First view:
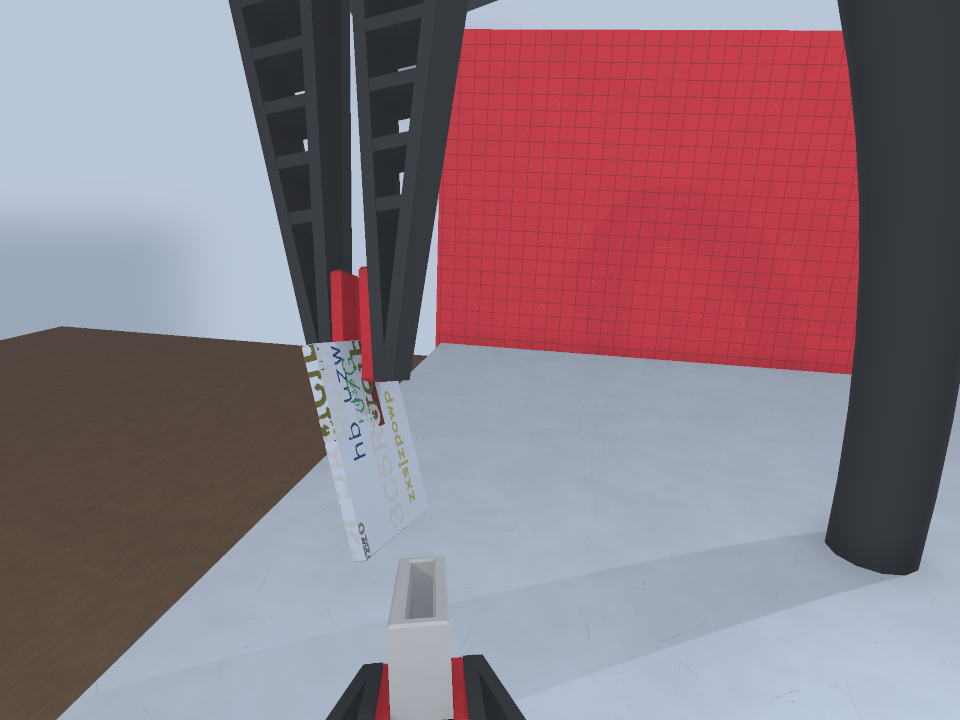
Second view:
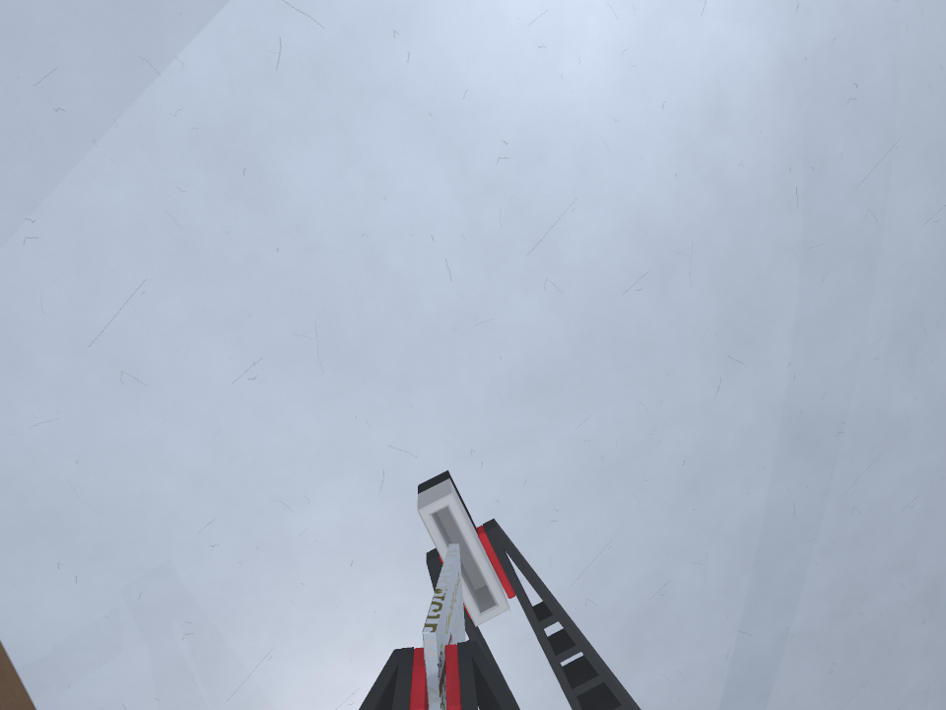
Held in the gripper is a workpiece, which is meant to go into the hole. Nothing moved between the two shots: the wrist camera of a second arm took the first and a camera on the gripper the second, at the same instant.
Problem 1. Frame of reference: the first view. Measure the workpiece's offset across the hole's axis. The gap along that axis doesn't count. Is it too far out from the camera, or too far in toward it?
Too far in toward the camera, 2.5 mm.
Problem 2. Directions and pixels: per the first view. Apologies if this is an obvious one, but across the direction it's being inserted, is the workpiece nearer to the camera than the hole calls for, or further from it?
nearer
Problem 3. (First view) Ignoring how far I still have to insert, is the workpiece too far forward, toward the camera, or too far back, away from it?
It's too far forward.
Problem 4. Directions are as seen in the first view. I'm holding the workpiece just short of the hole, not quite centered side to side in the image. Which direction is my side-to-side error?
Leftward.
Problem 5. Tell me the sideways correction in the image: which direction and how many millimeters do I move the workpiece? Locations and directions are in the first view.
Right, 3.6 mm
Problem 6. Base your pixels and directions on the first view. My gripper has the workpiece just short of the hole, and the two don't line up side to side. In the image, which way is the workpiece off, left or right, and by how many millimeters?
Left, 3.6 mm
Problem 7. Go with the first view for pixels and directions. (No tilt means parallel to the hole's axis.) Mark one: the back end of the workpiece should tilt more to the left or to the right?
right
